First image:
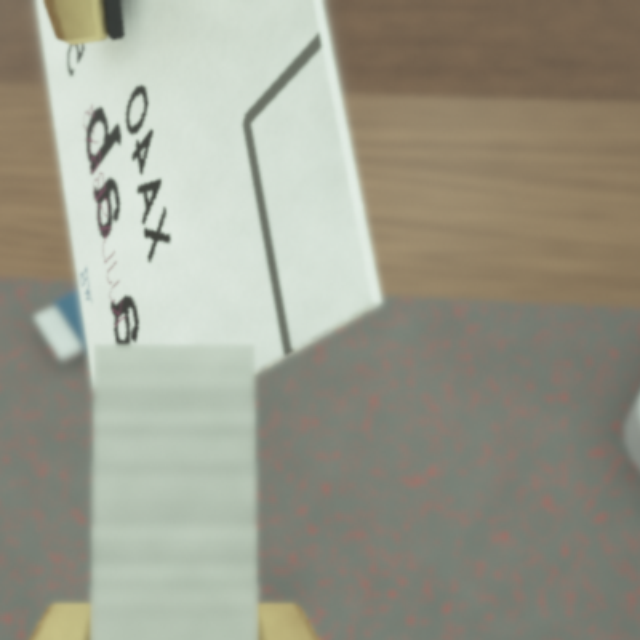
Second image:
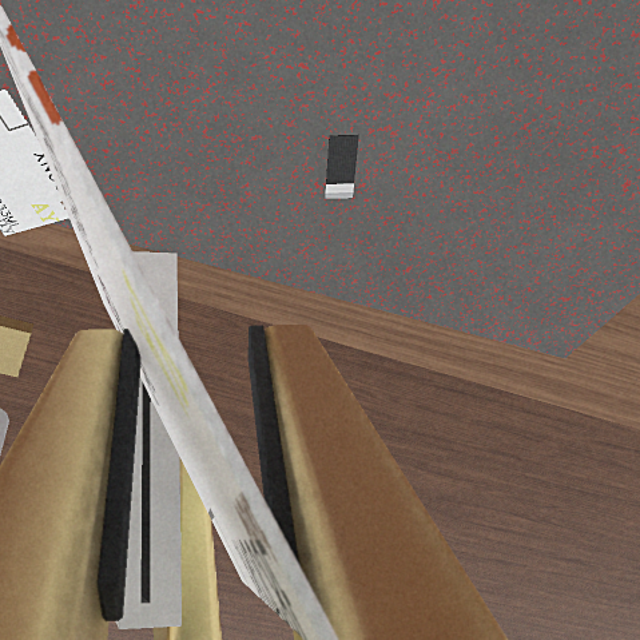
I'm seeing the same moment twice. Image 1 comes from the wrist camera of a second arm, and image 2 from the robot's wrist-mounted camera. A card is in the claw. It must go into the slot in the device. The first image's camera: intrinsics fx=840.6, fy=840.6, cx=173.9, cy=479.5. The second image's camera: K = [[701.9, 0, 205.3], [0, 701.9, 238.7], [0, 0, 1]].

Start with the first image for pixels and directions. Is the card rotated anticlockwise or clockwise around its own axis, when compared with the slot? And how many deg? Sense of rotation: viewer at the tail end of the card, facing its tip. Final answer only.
Anticlockwise, 26°

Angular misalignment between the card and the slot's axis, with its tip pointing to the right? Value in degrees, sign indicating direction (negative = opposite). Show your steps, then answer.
Tip at x=204, y=403
30 mm back along its center line: x=159, y=131
If it were straight, that would be at x=203, y=127
The difference has a component of 43.6 px to the left
At about 9.37 px/mm, that's 43.6 / 9.37 = 4.7 mm
Its tail end leans asin(4.7 / 30) = 9° that way, so its tip points to the right
Answer: 9

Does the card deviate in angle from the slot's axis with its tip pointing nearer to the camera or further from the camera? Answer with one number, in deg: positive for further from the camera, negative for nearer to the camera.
0

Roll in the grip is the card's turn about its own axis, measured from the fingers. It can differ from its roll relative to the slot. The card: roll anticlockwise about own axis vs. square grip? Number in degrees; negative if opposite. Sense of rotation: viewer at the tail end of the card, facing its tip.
26
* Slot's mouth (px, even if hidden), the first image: x=165, y=433
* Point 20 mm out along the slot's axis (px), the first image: x=166, y=245
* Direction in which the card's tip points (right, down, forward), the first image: [0.16, 0.98, -0.13]
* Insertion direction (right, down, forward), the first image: [0.00, 0.99, -0.13]
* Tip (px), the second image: x=170, y=431
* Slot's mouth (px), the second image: x=146, y=434
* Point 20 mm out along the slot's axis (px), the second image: x=157, y=416
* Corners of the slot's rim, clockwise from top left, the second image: x=143, y=295, x=150, y=295, x=150, y=597, x=141, y=597
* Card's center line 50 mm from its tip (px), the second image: x=153, y=368
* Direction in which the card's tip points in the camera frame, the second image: [-0.01, 0.39, 0.92]
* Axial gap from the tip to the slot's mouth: 3.2 mm
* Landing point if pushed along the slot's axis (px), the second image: x=168, y=434
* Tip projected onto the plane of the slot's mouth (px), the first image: x=205, y=433
